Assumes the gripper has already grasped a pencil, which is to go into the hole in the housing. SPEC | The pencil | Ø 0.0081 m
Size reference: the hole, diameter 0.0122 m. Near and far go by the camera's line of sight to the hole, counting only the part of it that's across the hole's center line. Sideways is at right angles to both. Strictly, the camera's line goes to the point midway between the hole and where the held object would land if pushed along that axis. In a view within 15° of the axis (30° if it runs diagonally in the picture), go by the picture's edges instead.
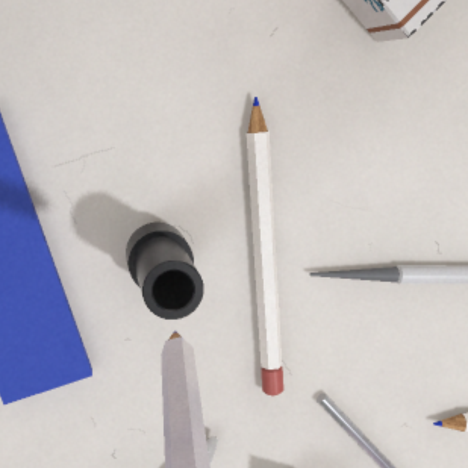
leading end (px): (175, 332)
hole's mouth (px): (173, 290)
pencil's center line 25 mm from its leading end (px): (179, 375)
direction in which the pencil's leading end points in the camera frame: [-0.04, -0.31, 0.95]
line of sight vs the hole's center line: 18°
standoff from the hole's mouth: 27.8 mm
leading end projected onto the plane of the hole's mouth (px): (163, 301)
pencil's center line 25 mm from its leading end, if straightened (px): (189, 369)
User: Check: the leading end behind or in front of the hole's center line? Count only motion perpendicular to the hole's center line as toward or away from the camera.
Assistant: behind
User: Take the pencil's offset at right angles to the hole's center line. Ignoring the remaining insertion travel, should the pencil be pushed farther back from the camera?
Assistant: No.
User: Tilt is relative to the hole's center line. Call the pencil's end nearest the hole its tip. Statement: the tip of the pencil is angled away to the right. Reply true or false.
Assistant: true
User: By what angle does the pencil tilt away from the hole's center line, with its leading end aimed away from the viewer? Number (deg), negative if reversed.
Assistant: -1
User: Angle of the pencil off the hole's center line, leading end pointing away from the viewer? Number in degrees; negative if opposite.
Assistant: -1
